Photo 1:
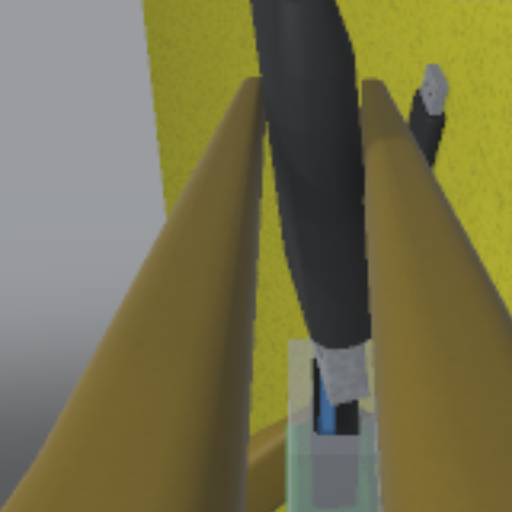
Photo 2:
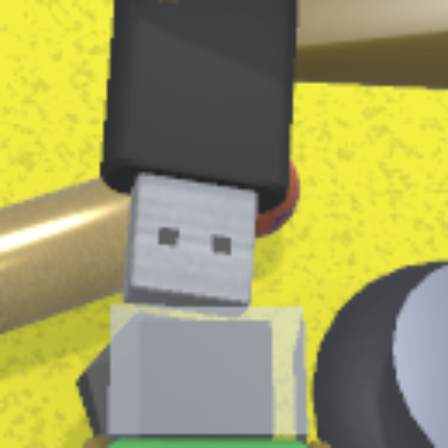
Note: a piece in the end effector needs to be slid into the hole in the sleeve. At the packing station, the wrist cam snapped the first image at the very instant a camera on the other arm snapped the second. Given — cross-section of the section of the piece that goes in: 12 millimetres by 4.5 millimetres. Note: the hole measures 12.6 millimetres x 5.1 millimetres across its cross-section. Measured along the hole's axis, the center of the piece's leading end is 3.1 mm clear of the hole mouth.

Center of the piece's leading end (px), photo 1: (338, 363)
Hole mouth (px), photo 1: (335, 394)
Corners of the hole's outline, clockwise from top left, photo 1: (311, 355), (355, 355), (360, 435), (314, 435)
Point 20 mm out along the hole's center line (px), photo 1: (340, 259)
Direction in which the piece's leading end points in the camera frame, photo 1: [0.07, 0.76, 0.65]
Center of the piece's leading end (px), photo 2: (186, 303)
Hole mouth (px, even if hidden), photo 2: (204, 331)
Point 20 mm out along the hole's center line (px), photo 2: (202, 153)
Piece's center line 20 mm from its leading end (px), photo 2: (199, 117)
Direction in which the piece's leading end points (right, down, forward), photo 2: [-0.06, 0.97, -0.25]
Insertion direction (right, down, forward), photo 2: [0.01, 0.94, -0.34]
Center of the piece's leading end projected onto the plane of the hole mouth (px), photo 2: (186, 332)
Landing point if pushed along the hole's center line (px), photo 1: (337, 383)

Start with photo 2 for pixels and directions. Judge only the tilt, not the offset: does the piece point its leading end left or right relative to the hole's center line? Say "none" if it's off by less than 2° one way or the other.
Left

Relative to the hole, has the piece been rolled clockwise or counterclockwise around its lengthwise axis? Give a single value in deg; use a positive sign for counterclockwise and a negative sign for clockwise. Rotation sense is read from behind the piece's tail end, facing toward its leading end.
11

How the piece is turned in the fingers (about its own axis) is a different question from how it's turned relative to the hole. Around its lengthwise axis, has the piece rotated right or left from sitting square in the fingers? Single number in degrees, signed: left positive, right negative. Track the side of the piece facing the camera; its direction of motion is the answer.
-13

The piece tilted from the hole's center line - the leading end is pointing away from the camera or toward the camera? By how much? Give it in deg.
Away, 6°

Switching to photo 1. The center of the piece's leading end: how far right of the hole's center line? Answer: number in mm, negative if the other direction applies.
0.2

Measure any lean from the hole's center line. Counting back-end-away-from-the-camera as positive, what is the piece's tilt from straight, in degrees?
-4 degrees

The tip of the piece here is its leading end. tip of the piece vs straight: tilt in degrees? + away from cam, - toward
+4°

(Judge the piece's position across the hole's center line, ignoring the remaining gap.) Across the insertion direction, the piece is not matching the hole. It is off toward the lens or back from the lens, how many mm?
Back from the lens, 1.8 mm.
